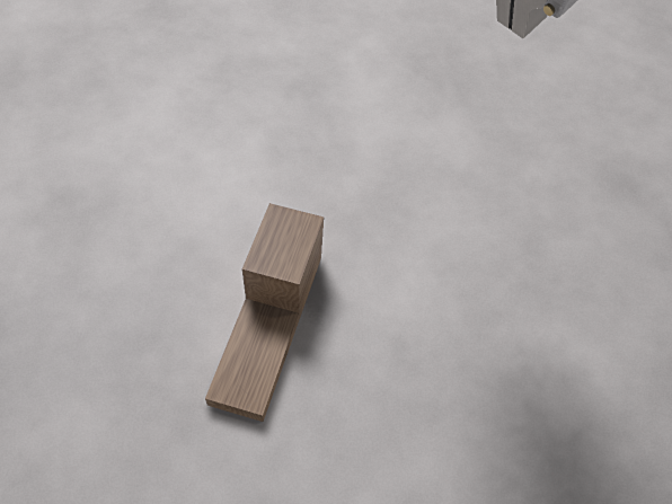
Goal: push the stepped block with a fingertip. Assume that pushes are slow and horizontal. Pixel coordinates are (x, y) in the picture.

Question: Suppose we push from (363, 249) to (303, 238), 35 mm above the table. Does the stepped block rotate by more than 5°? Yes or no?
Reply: Yes
